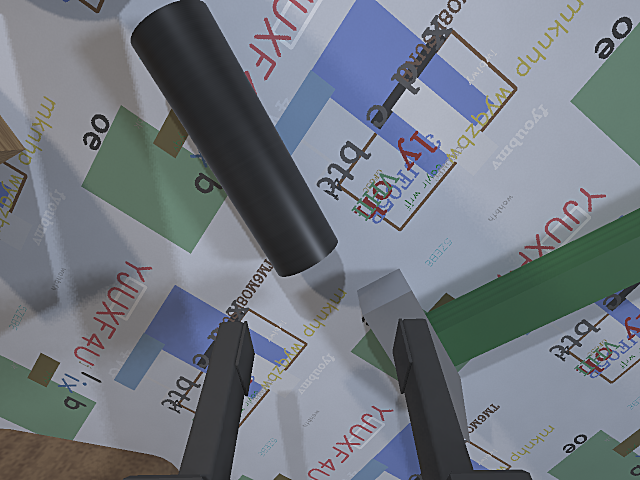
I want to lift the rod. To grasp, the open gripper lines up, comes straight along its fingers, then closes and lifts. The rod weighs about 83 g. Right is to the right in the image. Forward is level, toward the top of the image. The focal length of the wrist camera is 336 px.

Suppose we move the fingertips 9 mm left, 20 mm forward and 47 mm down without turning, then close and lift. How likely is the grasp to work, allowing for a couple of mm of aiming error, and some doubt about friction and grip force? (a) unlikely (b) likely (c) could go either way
c
